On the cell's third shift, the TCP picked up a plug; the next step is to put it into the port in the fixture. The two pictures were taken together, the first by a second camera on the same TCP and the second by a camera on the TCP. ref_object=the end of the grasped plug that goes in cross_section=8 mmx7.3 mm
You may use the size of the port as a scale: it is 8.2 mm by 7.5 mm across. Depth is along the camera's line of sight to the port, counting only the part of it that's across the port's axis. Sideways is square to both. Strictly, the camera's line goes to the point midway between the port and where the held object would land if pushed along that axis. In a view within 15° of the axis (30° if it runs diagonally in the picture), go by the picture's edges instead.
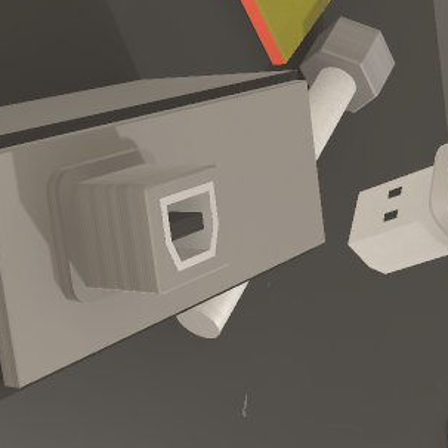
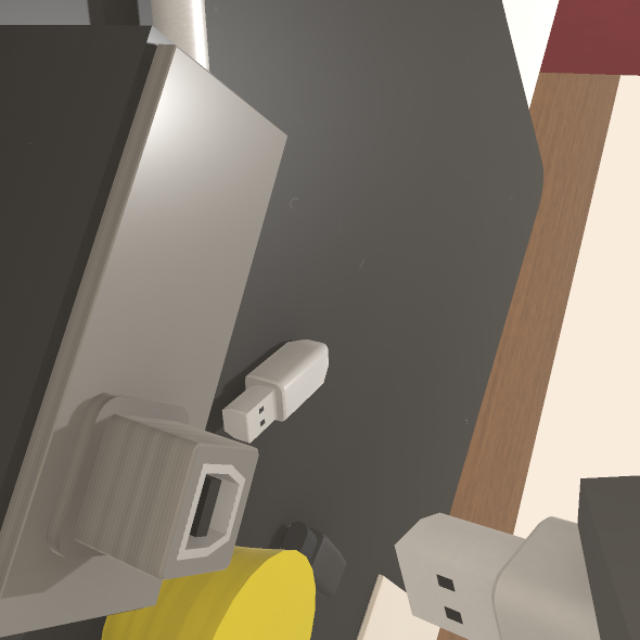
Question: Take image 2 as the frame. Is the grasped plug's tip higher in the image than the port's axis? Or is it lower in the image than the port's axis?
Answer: higher
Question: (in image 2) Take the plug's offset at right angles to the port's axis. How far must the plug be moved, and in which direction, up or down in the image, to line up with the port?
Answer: 3.1 mm down
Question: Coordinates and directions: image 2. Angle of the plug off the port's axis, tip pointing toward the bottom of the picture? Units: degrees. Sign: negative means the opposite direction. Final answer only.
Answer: 0
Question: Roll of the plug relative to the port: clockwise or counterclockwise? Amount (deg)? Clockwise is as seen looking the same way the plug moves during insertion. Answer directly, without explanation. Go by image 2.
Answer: 37 deg counterclockwise
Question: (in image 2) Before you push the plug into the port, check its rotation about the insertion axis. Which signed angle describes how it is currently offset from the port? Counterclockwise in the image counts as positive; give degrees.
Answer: +37°
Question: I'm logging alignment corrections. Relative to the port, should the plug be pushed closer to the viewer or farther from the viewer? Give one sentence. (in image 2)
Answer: It should be pushed closer to the viewer.
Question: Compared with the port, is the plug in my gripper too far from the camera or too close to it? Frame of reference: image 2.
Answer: It's too far from the camera.
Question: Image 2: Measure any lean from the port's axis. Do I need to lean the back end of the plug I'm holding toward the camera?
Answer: No.
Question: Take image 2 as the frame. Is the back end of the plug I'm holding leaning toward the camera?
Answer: Yes.
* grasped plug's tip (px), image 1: [369, 237]
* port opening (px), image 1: [191, 226]
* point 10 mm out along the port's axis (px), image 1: [254, 229]
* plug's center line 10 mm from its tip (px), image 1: [442, 213]
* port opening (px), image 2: [214, 510]
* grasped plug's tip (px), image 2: [423, 556]
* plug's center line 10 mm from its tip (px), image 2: [510, 588]
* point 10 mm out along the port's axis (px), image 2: [288, 539]
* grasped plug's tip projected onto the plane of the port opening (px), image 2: [227, 484]
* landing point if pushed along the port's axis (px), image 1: [207, 231]
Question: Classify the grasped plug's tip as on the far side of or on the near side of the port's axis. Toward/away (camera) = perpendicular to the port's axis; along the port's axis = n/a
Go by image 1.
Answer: far side
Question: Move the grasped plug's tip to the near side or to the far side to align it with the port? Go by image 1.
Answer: near side
